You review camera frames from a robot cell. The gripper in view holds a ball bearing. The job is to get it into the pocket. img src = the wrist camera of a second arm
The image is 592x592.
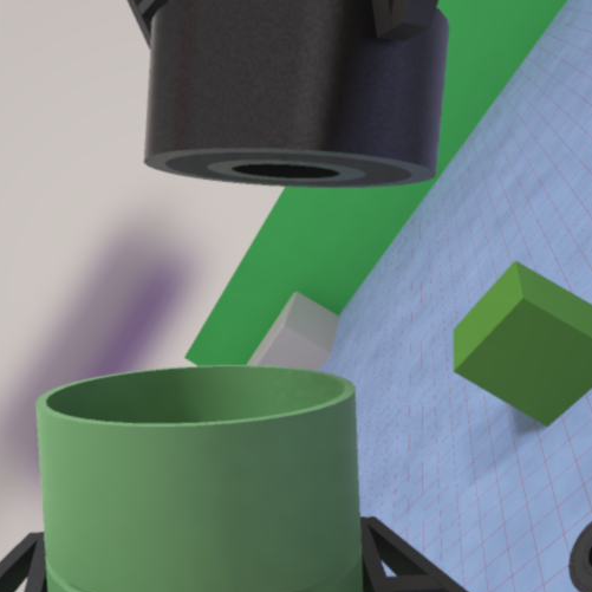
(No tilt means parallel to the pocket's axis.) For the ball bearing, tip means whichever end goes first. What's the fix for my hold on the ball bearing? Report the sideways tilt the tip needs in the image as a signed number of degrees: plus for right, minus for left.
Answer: 7°

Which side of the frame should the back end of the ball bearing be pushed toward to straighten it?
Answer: Left

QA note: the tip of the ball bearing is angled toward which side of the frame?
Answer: Left

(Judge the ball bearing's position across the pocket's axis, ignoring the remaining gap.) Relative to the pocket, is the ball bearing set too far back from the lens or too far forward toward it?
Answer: Too far back from the lens, 4.2 mm.

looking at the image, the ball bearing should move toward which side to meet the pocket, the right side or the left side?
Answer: the left side

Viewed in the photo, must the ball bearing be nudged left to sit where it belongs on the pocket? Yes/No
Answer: Yes

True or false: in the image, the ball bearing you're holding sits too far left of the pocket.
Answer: False
